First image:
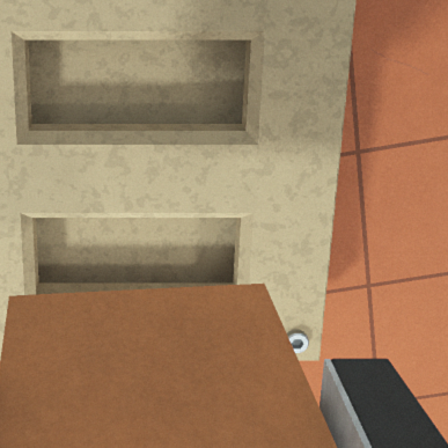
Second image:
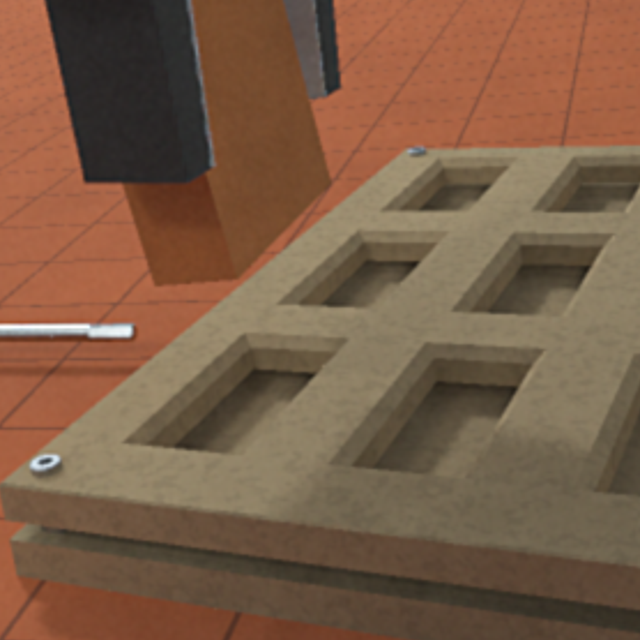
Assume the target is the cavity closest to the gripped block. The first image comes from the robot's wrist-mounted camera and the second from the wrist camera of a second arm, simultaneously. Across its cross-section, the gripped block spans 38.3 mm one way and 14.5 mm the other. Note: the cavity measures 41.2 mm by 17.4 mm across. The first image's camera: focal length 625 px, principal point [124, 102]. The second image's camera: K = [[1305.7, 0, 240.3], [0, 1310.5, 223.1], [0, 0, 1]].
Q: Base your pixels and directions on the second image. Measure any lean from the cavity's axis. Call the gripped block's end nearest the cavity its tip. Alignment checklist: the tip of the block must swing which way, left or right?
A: left

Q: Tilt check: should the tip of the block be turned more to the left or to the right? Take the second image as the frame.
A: left

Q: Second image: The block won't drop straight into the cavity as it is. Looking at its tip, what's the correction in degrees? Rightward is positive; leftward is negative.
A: -7.7°

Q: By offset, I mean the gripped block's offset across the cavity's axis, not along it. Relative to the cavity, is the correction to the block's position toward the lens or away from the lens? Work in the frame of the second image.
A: Away from the lens

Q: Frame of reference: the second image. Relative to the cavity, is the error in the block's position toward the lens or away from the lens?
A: Toward the lens

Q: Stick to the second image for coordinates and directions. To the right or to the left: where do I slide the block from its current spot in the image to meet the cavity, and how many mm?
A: To the left, 5 mm
